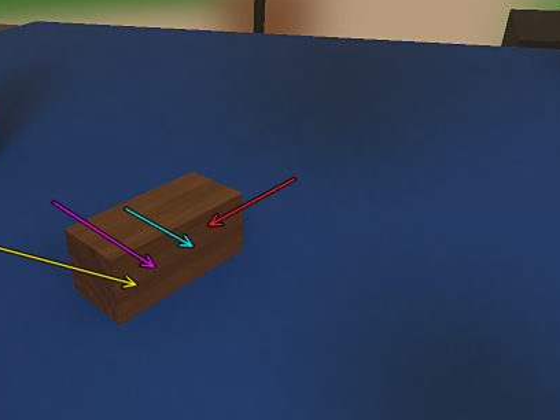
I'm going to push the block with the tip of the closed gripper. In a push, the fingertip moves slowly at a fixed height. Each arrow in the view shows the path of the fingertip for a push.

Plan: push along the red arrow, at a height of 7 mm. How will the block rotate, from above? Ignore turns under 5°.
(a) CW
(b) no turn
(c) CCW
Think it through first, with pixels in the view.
The push goes from (294, 179) to (210, 224).
In the view, it goes mostly left.
The center of mass is at (159, 240). Projected to the push's height, it's at (160, 252).
The push's line passes through the center of mass.
Pushing left, through the center of mass, slides it with almost no turn.
Answer: b
